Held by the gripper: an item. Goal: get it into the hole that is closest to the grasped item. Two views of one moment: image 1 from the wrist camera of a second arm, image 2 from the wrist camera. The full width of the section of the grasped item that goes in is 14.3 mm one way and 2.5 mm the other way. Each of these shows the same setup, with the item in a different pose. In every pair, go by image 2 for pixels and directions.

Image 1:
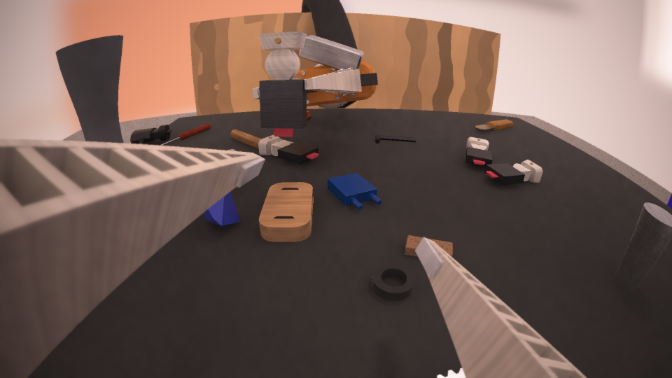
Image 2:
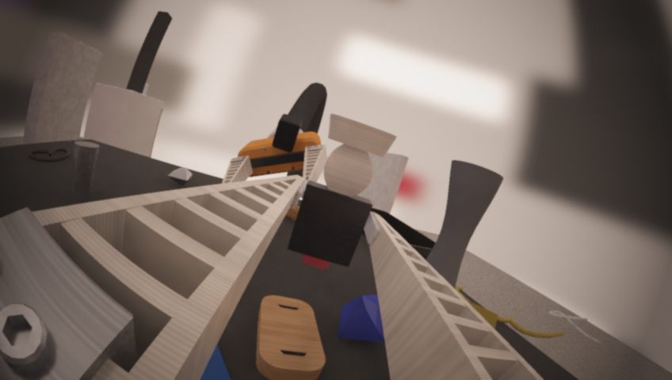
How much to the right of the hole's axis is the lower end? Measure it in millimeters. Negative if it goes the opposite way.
-4.4
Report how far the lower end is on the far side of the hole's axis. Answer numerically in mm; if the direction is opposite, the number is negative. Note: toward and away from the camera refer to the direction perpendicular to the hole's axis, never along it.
14.7
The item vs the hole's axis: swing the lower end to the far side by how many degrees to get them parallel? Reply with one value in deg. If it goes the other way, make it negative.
-5
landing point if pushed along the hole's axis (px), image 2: [291, 335]

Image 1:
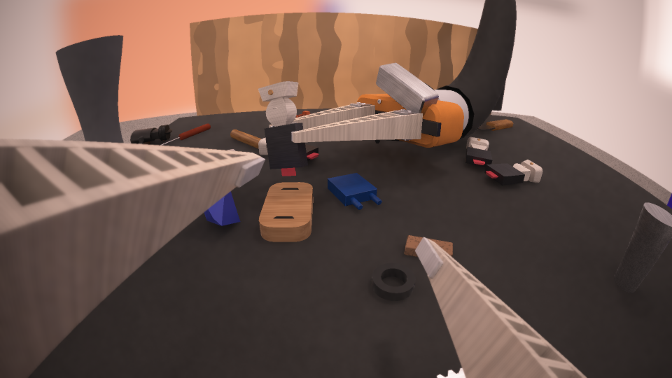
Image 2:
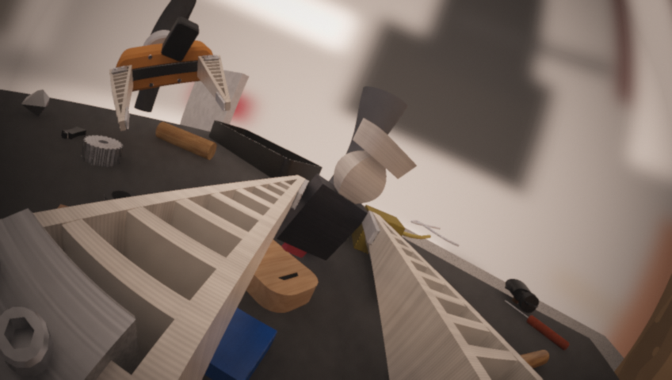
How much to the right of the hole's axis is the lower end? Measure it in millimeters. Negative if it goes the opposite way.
-3.1
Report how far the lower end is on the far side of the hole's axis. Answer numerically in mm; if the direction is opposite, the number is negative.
1.0
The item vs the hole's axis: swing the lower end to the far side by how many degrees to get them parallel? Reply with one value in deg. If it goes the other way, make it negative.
-3
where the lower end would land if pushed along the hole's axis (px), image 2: [284, 273]
